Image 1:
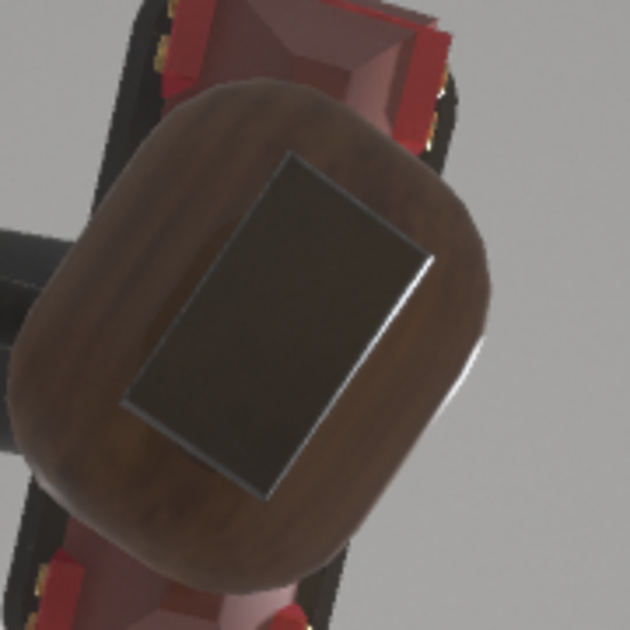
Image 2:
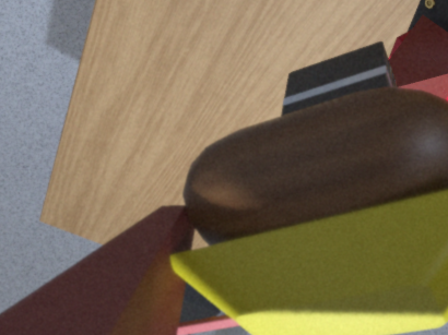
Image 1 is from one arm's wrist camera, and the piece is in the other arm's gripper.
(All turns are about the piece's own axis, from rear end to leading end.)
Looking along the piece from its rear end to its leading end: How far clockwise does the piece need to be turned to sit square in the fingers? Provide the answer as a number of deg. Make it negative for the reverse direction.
21
